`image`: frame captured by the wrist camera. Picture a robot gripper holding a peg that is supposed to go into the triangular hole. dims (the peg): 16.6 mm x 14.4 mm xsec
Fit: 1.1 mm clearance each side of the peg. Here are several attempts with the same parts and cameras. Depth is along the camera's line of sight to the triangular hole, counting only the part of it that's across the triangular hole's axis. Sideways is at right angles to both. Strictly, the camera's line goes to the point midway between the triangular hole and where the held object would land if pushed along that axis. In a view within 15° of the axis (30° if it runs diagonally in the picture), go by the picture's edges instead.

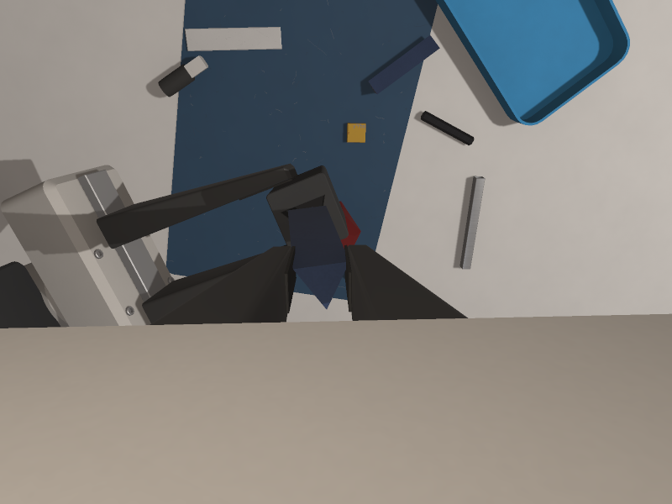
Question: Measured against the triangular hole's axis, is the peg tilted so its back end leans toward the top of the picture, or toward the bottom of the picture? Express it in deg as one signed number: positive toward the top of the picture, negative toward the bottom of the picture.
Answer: -4
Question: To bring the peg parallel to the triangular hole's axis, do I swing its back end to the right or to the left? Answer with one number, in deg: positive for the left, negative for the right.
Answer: 6
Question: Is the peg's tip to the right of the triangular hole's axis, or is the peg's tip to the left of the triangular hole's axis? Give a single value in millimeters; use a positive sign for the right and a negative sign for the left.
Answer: 0.3
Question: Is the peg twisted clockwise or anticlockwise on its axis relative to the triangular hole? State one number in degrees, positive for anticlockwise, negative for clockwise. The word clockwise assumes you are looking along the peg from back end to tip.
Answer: -16
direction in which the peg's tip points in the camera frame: [-0.12, -0.32, 0.94]
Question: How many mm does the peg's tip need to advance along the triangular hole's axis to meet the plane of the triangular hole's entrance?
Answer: Unclear from nearly end-on: roughly 0 to 11 mm. A look from the side would help.

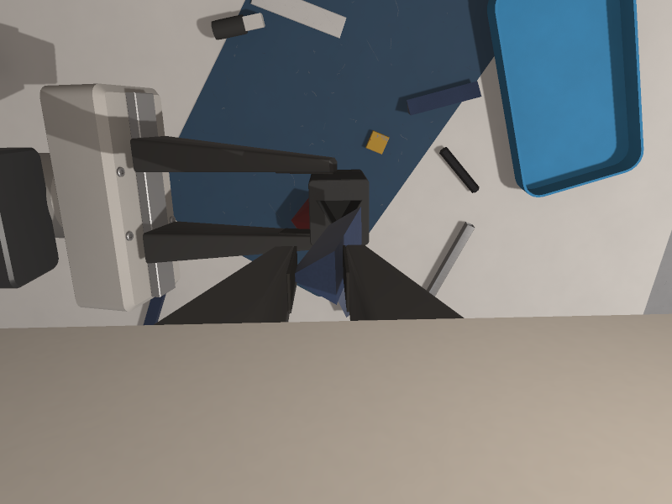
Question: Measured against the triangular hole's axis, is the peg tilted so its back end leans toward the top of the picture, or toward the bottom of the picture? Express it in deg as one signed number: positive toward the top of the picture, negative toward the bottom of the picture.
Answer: 0
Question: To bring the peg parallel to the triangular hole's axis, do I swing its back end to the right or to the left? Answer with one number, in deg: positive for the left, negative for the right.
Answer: -10
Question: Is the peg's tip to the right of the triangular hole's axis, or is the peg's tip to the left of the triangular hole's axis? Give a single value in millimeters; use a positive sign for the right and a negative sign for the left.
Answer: 4.6
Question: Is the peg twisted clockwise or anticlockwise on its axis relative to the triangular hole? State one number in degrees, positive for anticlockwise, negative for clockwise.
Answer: 31
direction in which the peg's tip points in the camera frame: [0.16, -0.27, 0.95]
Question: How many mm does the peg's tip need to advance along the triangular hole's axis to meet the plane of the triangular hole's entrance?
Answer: Unclear from nearly end-on: roughly 0 to 22 mm. A look from the side would help.

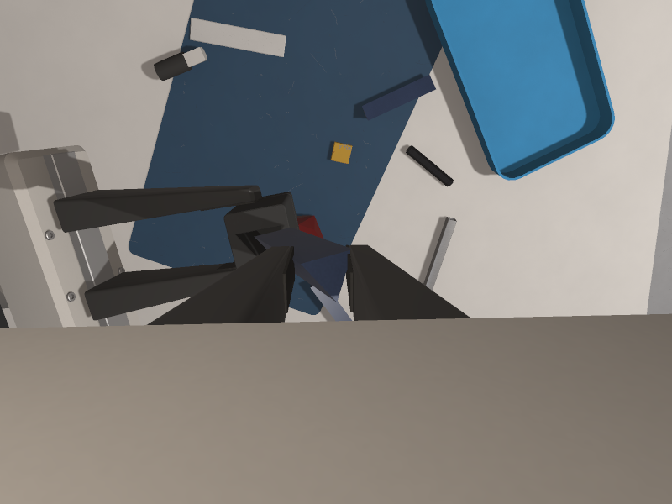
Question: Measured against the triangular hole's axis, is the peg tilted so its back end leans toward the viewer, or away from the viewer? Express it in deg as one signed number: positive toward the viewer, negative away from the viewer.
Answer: 15
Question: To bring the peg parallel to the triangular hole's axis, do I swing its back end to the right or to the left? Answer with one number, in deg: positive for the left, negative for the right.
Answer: 14
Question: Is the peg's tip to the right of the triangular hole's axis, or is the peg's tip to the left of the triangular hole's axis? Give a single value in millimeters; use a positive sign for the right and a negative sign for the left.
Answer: 5.4
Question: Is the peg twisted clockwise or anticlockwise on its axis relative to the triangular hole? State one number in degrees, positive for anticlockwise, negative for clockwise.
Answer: 0
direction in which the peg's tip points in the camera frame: [-0.34, -0.14, 0.93]
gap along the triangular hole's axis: 5.5 mm

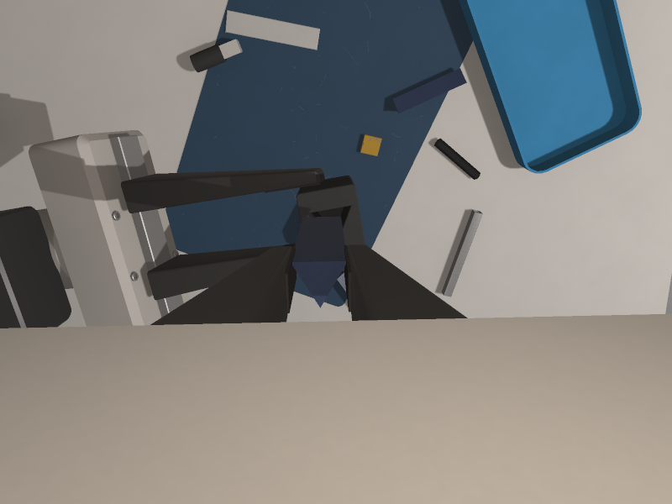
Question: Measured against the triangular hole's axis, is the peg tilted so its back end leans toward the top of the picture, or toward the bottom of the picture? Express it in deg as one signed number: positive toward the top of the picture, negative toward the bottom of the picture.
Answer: 0
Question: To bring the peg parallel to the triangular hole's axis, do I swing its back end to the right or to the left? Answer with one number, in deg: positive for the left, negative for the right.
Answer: 0
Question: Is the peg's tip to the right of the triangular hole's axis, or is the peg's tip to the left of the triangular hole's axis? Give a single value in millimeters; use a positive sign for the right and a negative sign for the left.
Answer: -4.1
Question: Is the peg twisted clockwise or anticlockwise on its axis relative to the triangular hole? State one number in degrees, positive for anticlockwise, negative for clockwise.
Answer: -9
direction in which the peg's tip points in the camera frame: [-0.02, -0.25, 0.97]
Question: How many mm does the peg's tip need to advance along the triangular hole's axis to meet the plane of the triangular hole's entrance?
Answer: Unclear from nearly end-on: roughly 0 to 20 mm. A look from the side would help.

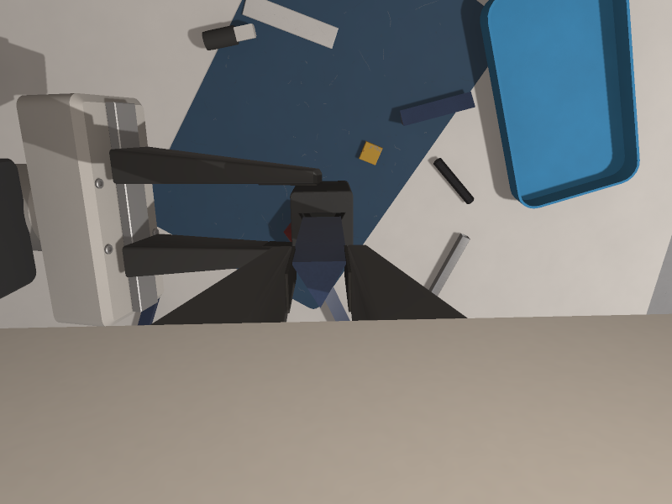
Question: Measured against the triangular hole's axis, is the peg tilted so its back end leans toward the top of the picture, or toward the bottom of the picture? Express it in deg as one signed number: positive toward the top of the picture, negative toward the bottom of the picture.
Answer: 0
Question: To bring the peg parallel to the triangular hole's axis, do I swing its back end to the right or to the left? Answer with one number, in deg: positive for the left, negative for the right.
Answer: 0
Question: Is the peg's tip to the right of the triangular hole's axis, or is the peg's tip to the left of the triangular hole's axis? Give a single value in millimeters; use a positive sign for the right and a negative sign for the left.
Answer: 0.0
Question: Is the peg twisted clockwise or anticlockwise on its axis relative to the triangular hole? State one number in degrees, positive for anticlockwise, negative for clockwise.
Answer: 0
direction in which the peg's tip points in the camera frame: [-0.02, -0.25, 0.97]
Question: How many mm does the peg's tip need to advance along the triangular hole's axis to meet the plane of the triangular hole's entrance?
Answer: Unclear from nearly end-on: roughly 0 to 12 mm. A look from the side would help.
